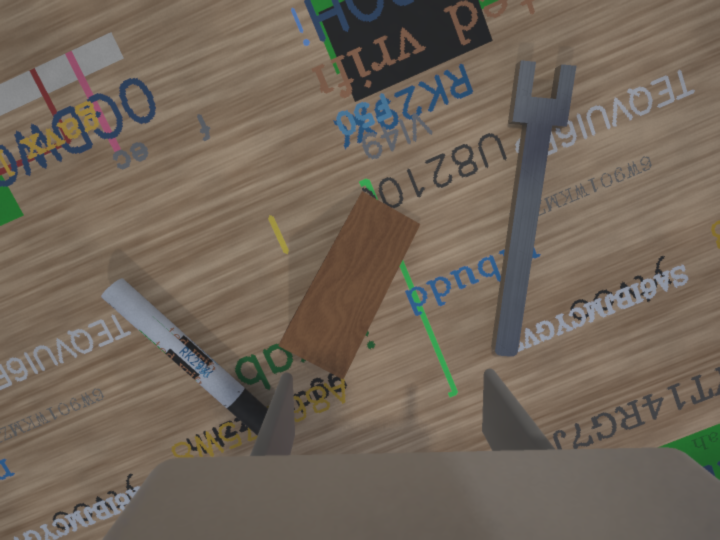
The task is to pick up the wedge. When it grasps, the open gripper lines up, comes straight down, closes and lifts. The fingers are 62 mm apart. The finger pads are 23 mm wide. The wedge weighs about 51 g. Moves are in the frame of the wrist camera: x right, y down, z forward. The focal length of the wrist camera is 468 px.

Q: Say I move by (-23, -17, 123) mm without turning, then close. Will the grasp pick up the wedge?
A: Yes.
